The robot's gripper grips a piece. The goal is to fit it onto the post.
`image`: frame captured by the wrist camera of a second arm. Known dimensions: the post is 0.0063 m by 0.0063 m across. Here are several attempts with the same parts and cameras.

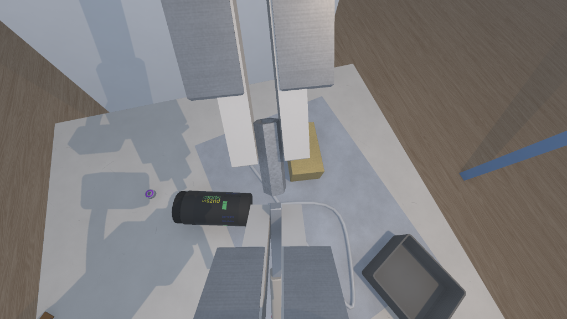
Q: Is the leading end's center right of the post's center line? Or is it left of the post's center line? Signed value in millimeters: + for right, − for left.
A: 0.0
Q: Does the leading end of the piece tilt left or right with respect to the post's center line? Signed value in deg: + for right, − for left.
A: 5
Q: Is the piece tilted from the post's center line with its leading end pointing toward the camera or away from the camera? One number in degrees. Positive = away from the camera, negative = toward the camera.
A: 0
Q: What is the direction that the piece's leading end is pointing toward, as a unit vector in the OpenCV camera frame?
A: [0.08, 0.91, 0.40]

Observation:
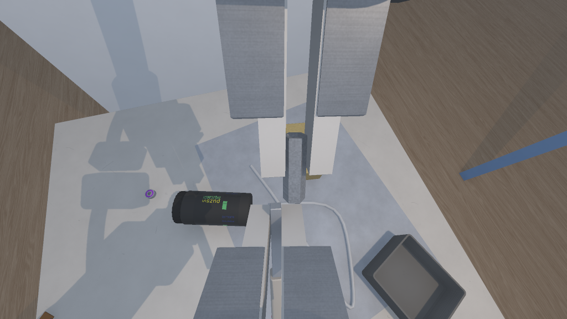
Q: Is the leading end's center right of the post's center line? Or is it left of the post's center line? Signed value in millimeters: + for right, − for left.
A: 10.5
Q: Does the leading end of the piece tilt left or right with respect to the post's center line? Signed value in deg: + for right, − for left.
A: 0
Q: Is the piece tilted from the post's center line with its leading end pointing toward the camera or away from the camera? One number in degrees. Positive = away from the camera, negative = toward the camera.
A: -1
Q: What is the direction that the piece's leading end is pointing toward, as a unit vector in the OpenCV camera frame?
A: [0.00, 0.92, 0.39]

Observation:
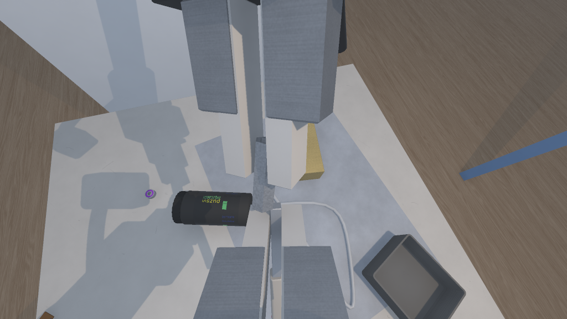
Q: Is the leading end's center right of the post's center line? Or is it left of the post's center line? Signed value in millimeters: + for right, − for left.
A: -7.2
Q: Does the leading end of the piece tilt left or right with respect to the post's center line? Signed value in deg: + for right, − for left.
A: -6
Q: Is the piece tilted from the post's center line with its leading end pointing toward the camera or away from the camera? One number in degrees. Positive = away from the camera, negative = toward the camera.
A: -1
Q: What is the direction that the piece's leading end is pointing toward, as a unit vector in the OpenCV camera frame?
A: [-0.11, 0.92, 0.38]

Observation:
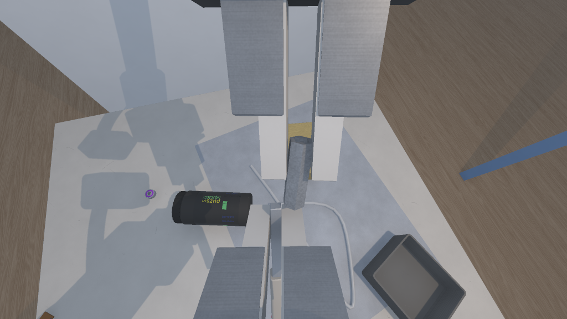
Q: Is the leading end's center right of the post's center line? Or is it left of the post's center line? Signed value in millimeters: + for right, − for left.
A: 10.0
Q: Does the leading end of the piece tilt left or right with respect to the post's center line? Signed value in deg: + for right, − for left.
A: -5
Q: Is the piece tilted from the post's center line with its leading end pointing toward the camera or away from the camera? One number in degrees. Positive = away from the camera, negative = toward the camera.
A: 1
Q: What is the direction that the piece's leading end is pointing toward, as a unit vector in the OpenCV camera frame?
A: [-0.09, 0.91, 0.41]

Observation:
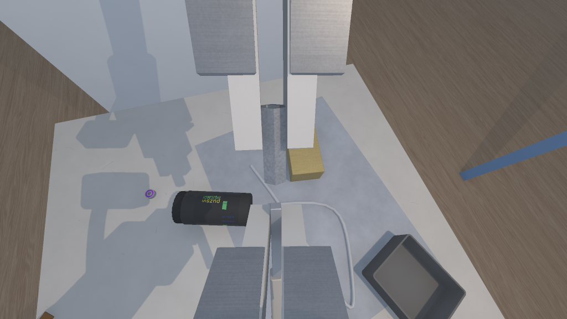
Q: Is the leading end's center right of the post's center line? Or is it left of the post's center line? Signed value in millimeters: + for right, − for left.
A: 0.0
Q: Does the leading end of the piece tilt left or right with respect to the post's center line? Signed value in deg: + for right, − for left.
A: 0
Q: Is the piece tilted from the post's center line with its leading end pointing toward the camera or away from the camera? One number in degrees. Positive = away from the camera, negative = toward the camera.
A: 0
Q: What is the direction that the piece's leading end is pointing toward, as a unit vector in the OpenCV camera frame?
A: [0.00, 0.92, 0.40]
